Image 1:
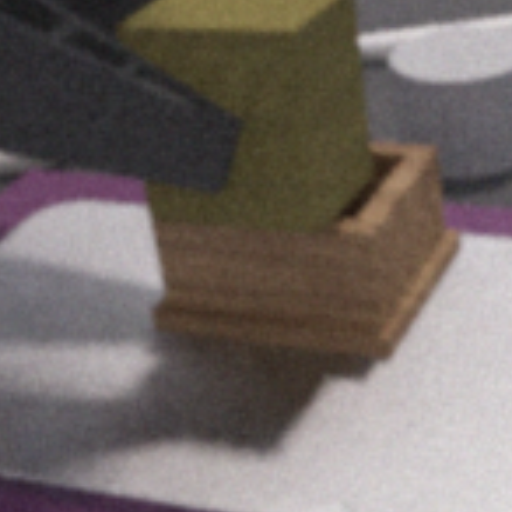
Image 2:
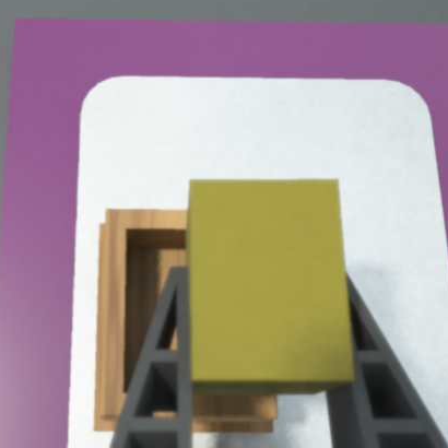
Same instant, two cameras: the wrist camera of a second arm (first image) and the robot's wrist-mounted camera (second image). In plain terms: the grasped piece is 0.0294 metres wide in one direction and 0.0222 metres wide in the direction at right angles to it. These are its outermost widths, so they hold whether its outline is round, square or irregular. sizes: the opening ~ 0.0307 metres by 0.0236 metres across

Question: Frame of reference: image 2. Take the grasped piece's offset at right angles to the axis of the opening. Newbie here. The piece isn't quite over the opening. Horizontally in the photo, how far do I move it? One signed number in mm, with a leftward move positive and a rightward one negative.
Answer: +11 mm
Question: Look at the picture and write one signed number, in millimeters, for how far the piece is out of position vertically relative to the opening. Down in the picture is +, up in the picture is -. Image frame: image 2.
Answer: +1 mm
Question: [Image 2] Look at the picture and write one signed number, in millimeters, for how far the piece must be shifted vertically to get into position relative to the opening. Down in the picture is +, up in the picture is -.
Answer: -1 mm
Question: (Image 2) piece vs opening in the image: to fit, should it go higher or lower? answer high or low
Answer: high
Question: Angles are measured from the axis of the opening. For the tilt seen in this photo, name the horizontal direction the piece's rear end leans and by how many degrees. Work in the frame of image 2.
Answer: Left, 3°
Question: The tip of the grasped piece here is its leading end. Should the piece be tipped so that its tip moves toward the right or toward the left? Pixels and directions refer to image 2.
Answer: Its tip should move toward the left.
